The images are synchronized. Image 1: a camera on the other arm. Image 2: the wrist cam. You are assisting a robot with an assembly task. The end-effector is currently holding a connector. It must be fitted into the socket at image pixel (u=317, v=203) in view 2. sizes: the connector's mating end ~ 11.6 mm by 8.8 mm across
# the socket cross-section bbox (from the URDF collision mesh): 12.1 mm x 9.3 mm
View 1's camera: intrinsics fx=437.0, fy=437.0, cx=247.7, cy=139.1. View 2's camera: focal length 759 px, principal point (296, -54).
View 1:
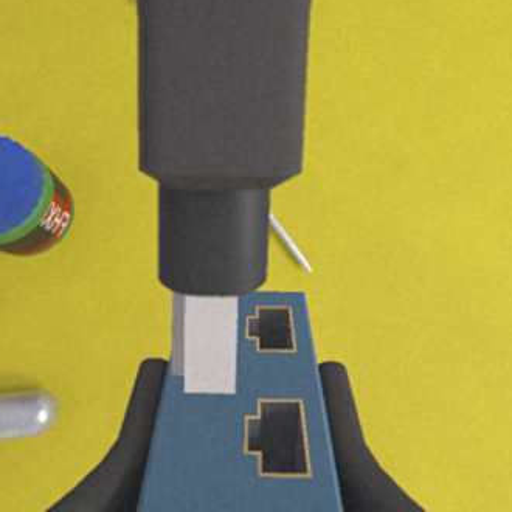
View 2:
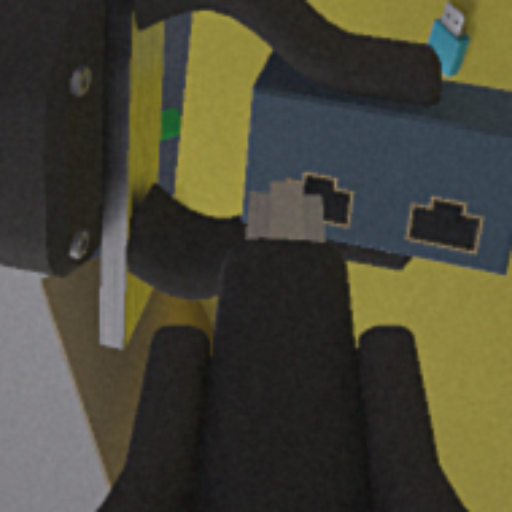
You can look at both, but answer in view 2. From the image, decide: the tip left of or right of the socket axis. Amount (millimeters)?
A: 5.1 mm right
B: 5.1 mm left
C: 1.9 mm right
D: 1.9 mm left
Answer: B
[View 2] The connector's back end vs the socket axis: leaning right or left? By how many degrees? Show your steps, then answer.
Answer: Tip at (284, 210)
30 mm back along its center line: (283, 365)
If it were straight, that would be at (234, 356)
The difference has a component of 49.2 px right
At about 8.09 px/mm, that's 49.2 / 8.09 = 6.1 mm
Its back end leans asin(6.1 / 30) = 12° that way, so its tip points left
So: 12 degrees right
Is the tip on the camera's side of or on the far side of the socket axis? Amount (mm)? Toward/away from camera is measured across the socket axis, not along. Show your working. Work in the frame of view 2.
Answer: View 2: tip at (284, 210), socket at (317, 203)
View 1: tip at (212, 365), socket at (282, 435)
Let g be the gap along the axis, d the offset away from view 2's camera, and s the offset to the right in view 2
s ≈ -5.1 mm
In view 2 it looks 2.5 mm out along the axis: 0.59 g + 0.81 d + 0.02 s = 2.5
In view 1 it looks -10.6 mm across the axis (right is positive): 1.0 d + 0.03 s = -10.6
Solving: g = 18.8 mm, d = -10.4 mm
So: 10.4 mm to the camera's side
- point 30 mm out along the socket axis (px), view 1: (292, 286)
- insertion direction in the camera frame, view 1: [-0.02, 0.94, 0.35]
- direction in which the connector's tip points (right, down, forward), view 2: [-0.01, -0.31, 0.95]
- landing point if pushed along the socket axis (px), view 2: (305, 148)
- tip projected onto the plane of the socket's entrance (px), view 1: (213, 454)
